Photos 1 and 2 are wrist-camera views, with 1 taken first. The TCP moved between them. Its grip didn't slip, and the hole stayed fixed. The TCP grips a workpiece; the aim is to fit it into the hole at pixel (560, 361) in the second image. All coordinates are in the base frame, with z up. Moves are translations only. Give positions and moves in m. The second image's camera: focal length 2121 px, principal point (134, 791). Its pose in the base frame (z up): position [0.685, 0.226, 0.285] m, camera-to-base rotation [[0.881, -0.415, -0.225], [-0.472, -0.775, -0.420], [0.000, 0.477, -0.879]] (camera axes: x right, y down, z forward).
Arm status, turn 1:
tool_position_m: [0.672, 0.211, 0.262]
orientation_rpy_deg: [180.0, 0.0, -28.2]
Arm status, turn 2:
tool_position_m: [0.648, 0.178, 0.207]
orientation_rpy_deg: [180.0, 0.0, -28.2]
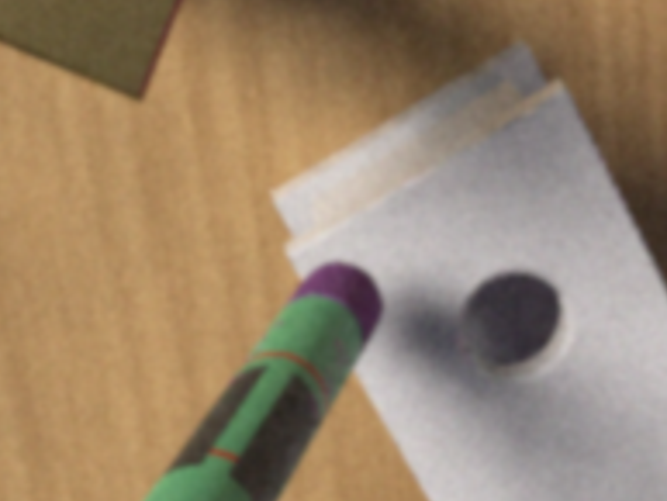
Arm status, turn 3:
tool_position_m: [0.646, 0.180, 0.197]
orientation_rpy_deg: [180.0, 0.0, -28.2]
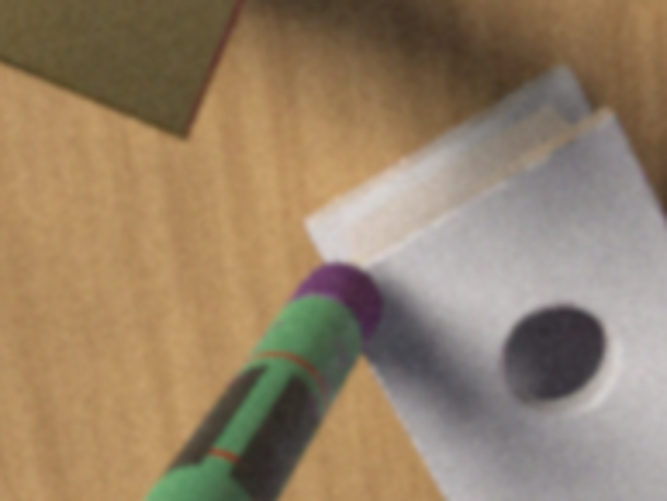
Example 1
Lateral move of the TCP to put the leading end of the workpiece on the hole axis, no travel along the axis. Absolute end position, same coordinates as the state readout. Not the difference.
[0.663, 0.163, 0.197]
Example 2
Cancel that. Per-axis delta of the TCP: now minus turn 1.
[-0.026, -0.031, -0.065]
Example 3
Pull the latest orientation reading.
[180.0, 0.0, -28.2]
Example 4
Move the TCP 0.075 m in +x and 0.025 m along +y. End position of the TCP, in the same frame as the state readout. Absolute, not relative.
[0.721, 0.205, 0.197]
